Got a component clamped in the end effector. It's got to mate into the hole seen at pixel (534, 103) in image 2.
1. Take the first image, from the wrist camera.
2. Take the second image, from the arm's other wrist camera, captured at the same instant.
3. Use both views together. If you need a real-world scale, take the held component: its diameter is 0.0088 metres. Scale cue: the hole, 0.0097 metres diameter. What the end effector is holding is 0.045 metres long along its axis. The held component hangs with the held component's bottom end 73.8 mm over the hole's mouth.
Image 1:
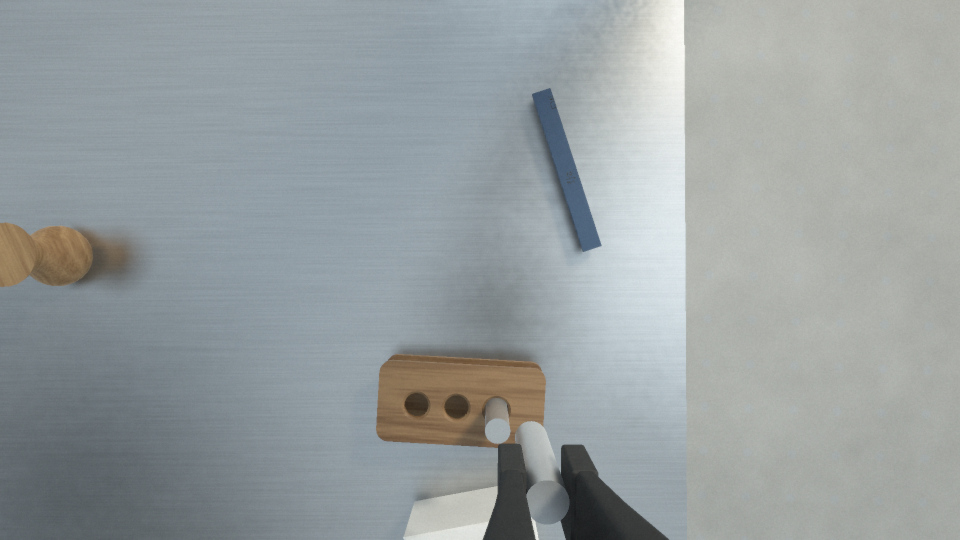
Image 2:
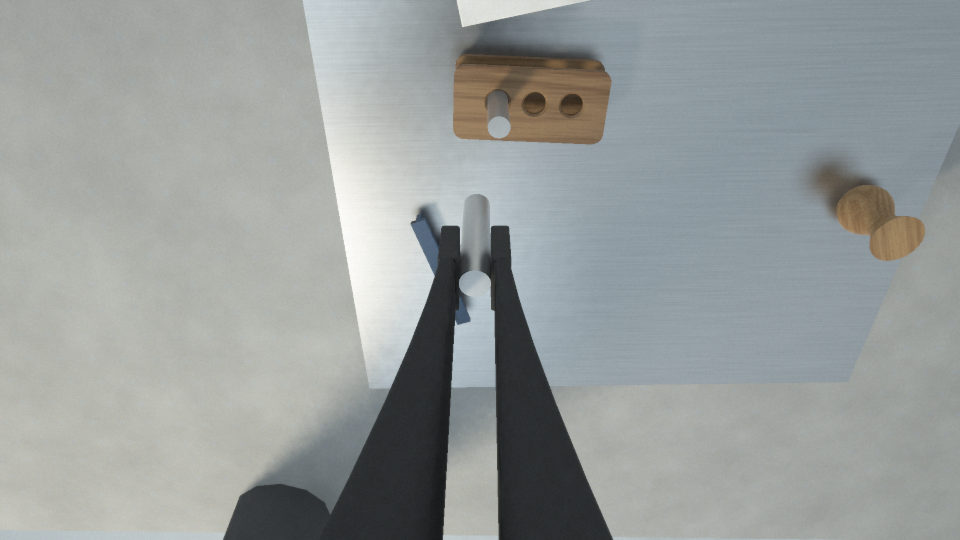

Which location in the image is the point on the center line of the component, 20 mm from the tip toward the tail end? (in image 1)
(536, 461)

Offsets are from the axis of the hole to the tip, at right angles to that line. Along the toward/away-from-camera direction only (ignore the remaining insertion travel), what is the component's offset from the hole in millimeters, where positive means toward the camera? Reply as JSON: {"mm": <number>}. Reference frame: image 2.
{"mm": -7.2}

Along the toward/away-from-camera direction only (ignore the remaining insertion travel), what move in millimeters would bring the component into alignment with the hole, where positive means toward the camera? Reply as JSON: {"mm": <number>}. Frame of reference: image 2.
{"mm": 7.2}

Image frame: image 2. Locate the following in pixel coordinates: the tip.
(476, 205)

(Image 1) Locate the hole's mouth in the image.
(456, 408)

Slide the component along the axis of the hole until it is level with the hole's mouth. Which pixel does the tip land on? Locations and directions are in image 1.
(517, 384)

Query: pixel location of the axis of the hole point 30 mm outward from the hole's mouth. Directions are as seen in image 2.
(540, 129)

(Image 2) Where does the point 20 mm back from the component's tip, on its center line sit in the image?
(475, 236)

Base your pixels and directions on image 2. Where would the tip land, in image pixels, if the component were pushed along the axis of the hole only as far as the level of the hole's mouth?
(478, 126)

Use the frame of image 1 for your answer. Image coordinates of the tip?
(531, 437)

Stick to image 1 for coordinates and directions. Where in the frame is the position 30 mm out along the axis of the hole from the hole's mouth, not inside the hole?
(451, 428)

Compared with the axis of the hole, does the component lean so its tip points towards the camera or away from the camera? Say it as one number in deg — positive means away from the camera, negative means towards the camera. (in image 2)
0

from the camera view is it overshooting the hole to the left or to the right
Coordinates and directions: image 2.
to the left

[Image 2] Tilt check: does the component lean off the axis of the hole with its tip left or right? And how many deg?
0°
